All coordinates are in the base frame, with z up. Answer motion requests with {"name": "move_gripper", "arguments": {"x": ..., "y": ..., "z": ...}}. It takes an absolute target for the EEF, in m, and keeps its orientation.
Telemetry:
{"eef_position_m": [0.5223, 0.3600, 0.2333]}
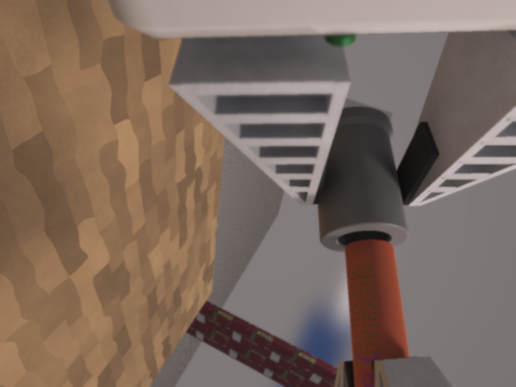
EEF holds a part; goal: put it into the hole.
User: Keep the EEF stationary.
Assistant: {"name": "move_gripper", "arguments": {"x": 0.5223, "y": 0.3600, "z": 0.2333}}
